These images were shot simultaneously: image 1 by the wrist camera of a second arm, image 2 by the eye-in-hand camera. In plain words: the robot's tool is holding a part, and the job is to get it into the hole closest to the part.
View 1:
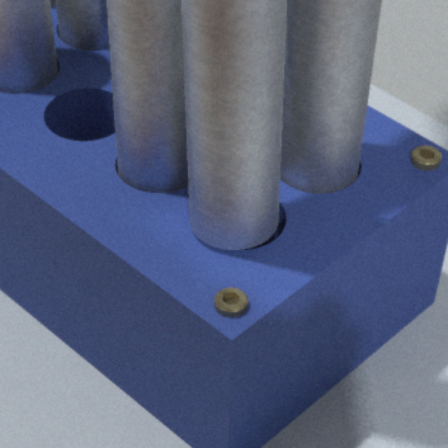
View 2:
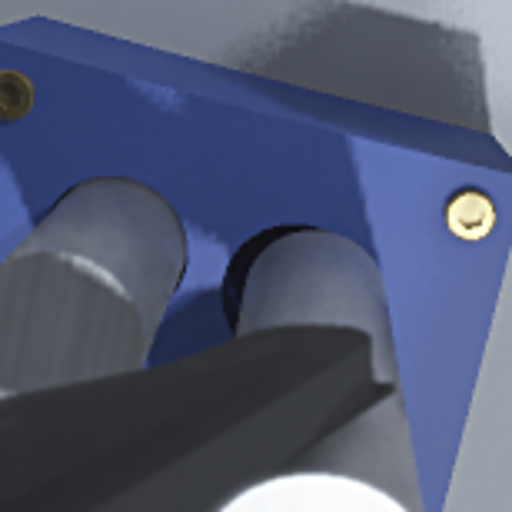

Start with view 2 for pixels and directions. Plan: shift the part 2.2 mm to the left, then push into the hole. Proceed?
Yes. It's already straight, so go ahead.
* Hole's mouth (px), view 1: (239,217)
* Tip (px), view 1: (234,219)
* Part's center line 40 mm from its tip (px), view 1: (234,22)
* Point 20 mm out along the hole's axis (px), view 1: (243,128)
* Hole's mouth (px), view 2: (295,296)
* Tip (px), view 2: (315,298)
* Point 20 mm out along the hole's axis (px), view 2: (292,341)
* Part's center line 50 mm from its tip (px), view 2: (314,455)
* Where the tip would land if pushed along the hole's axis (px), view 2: (315,296)
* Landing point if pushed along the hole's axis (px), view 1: (233,224)
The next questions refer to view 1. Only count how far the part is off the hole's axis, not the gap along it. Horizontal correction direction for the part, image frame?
right
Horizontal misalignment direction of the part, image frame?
left
